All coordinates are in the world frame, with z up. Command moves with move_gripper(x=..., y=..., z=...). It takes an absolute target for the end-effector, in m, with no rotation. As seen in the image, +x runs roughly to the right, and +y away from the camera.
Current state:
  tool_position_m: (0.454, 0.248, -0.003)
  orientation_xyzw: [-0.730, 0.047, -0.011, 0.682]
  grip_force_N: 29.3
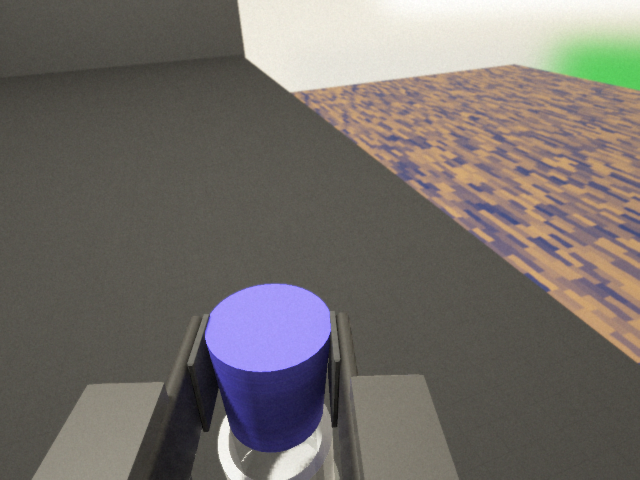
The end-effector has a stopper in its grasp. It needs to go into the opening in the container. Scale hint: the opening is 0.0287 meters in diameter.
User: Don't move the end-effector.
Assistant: move_gripper(x=0.454, y=0.248, z=-0.003)
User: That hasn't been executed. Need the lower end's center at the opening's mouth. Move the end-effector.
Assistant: move_gripper(x=0.452, y=0.250, z=-0.019)
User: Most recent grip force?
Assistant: 29.3 N
